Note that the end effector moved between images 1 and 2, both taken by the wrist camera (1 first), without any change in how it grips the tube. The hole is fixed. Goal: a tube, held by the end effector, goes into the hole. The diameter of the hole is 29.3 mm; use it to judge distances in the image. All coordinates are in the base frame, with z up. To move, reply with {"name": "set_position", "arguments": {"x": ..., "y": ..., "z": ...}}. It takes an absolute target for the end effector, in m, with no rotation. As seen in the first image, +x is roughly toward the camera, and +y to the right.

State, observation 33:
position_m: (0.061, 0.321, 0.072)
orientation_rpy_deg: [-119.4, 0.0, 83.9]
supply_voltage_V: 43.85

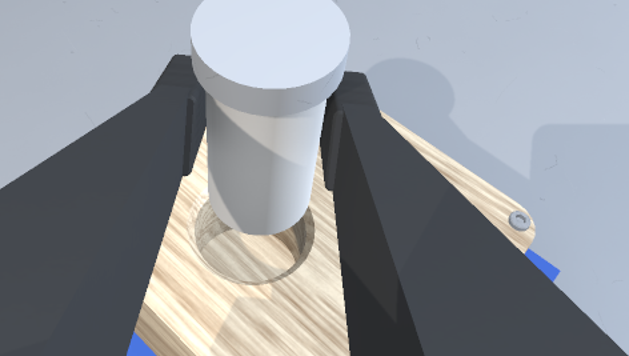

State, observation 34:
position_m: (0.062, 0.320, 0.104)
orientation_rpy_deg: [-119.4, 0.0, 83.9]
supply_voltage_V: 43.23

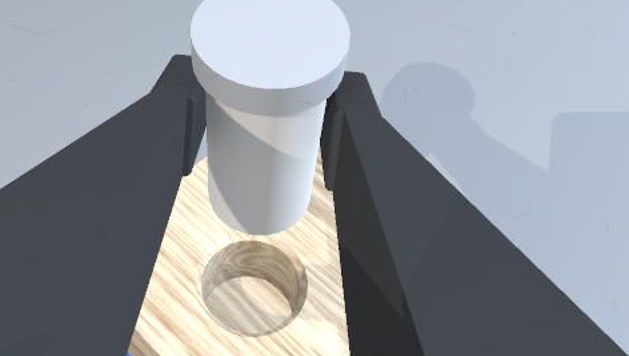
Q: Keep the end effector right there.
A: {"name": "set_position", "arguments": {"x": 0.062, "y": 0.320, "z": 0.104}}
